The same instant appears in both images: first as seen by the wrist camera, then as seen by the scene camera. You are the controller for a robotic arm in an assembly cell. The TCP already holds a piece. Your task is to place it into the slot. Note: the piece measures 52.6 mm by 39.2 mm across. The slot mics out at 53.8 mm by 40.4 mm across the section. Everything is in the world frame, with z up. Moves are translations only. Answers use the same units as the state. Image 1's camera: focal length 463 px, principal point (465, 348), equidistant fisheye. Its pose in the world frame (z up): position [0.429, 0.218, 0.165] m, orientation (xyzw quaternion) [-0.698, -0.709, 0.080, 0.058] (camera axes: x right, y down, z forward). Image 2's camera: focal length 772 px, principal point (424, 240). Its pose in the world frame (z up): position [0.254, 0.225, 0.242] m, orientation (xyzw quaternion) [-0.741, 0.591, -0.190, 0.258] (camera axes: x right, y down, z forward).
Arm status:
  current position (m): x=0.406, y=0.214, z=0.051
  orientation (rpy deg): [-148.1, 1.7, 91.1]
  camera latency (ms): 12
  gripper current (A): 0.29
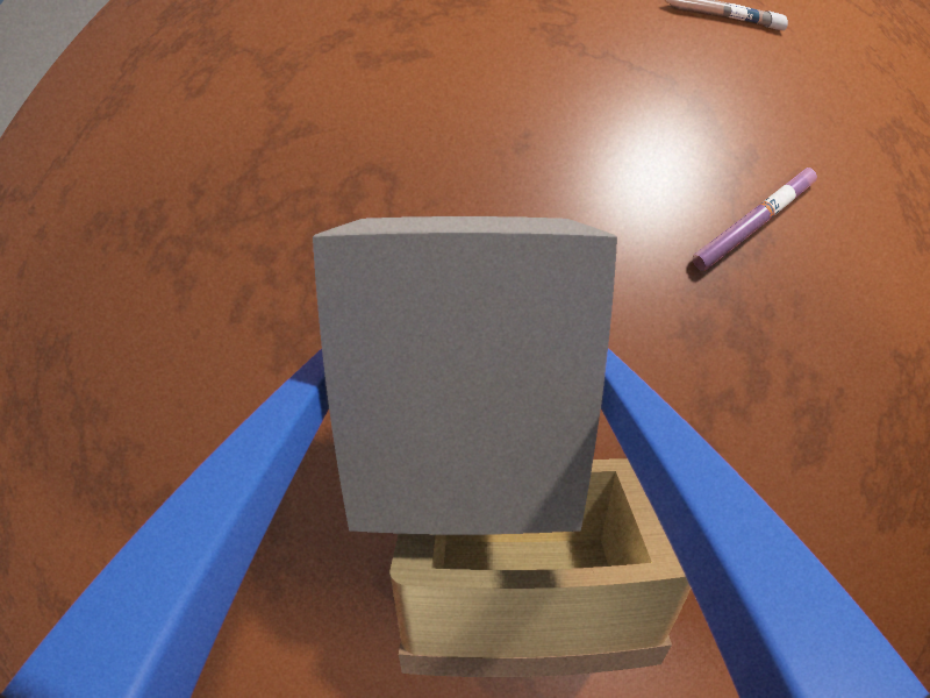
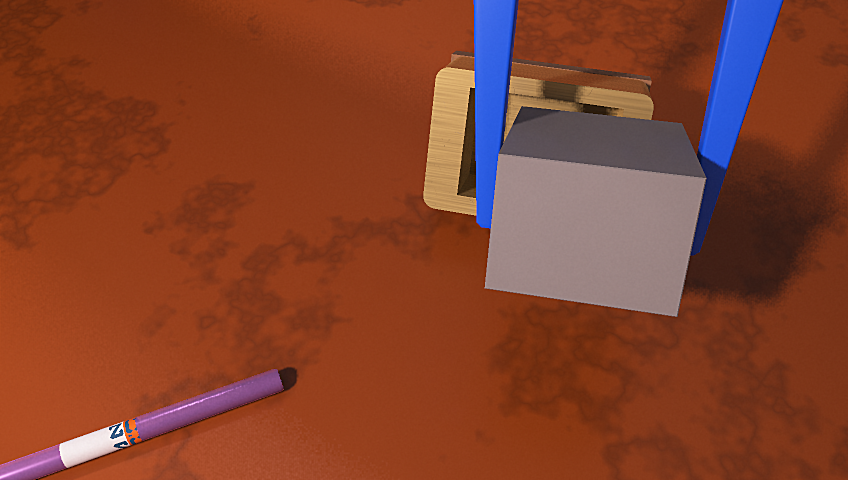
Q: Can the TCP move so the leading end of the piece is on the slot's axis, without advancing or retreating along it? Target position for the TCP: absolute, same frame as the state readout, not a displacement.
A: x=0.406, y=0.234, z=0.051

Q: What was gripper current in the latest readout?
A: 0.29 A

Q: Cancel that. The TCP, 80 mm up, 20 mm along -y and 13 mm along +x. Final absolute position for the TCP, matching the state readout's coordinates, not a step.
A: x=0.419, y=0.194, z=0.131
